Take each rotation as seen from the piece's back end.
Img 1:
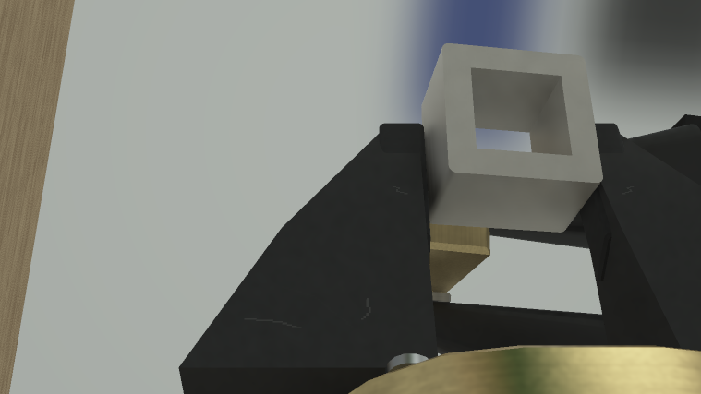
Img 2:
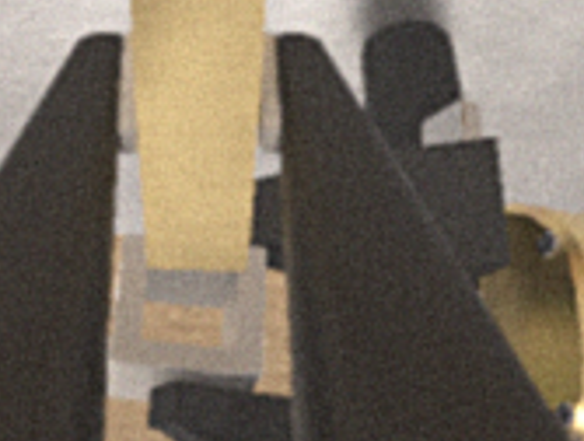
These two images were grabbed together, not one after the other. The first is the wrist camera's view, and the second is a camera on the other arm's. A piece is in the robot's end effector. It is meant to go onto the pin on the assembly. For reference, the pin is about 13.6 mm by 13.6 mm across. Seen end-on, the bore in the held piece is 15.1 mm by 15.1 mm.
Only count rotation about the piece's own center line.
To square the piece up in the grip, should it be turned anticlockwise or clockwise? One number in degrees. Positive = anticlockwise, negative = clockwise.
-1
